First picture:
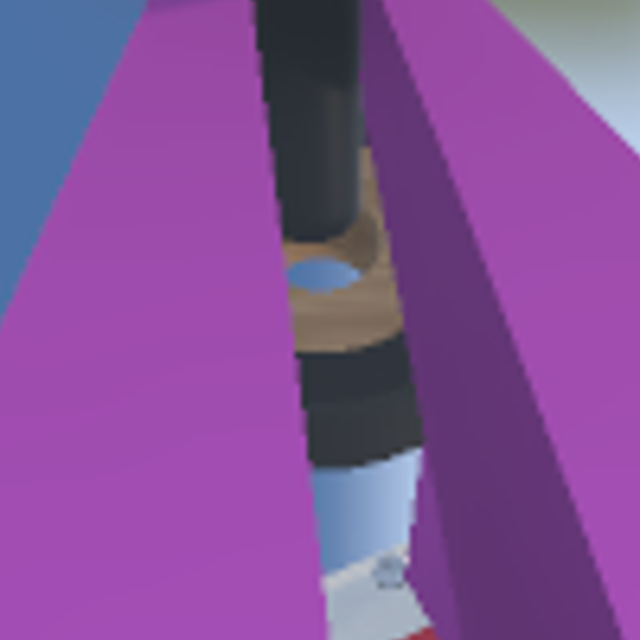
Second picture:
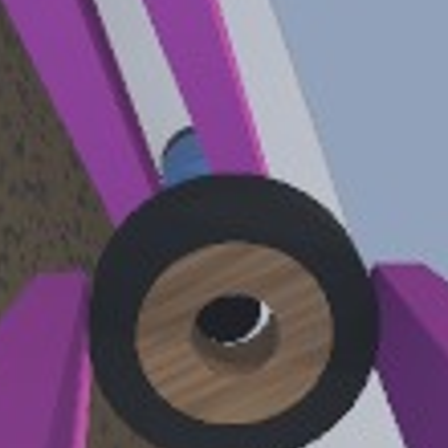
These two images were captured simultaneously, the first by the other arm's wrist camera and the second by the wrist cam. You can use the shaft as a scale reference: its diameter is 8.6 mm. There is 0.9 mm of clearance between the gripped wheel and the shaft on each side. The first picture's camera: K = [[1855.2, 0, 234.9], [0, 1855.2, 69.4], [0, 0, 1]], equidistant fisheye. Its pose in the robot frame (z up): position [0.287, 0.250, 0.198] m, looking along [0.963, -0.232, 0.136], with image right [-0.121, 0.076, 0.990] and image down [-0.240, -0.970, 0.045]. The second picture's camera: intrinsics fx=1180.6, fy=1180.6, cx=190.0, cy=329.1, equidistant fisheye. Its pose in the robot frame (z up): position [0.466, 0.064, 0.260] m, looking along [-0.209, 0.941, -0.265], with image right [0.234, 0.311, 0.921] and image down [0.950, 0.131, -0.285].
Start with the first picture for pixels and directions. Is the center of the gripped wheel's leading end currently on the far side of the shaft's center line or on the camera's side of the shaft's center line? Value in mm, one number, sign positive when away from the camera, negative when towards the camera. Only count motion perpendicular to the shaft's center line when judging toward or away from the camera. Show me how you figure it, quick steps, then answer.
The first picture: leading end at (320, 240), shaft at (309, 204)
The second picture: leading end at (229, 304), shaft at (227, 310)
Let g be the gap along the axis, d the offset away from the first picture's camera, and s the offset to the right in the first picture
s ≈ 0.9 mm
In the first picture it looks 3.2 mm out along the axis: 0.63 g - 0.78 d = 3.2
In the second picture it looks -0.7 mm out along the axis: 0.34 g + 0.91 d - 0.24 s = -0.7
Solving: g = 3.0 mm, d = -1.7 mm
=> -1.7
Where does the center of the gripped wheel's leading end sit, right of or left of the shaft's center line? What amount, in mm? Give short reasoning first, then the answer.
Leading end at (320, 240), shaft at (309, 204)
Gap along the axis ≈ 3.0 mm
Pushed straight on, it lands at (320, 219)
Its miss has a component of 10.1 px right
Scale that way ≈ 11.87 px/mm
Offset = 10.1 / 11.87 = 0.9 mm
=> right, 0.9 mm
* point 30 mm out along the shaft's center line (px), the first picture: (314, 396)
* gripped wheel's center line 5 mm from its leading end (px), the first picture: (320, 274)
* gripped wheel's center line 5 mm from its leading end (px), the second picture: (232, 320)
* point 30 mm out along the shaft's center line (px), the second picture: (245, 410)
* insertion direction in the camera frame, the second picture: [-0.03, -0.35, 0.94]
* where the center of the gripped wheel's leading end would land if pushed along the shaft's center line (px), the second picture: (227, 296)
